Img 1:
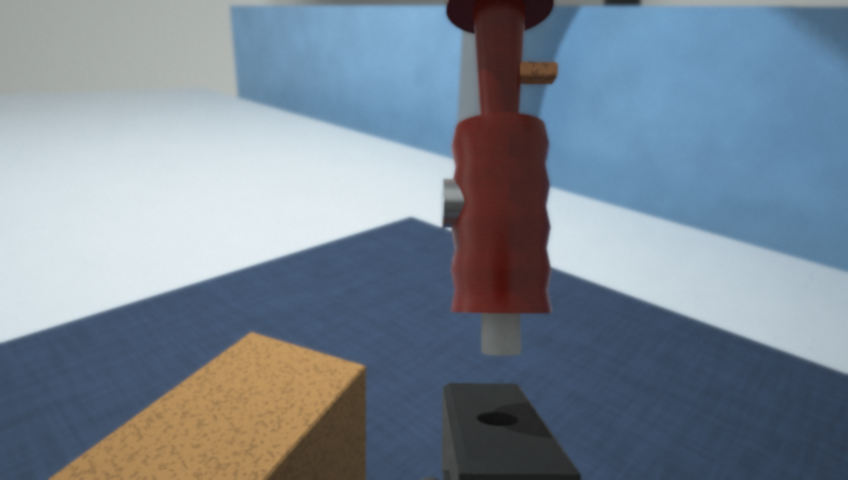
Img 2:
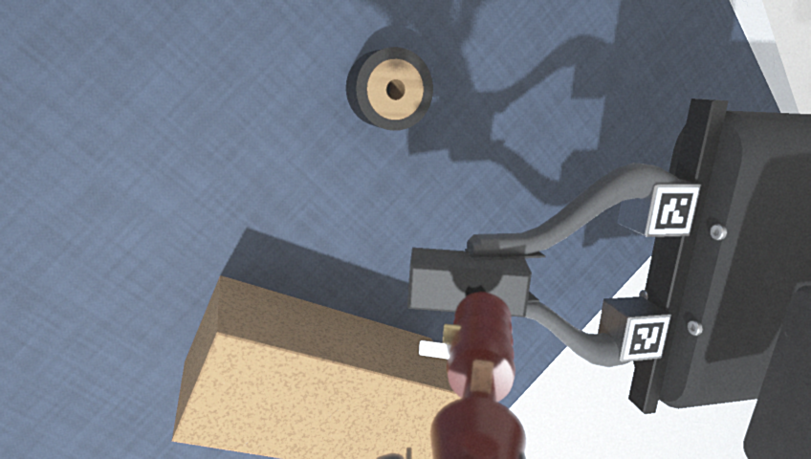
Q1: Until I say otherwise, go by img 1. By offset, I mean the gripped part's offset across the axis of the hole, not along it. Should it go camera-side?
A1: No.
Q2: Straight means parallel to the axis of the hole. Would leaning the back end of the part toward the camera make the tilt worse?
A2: No
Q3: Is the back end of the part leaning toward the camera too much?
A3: No
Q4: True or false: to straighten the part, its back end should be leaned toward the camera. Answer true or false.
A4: true
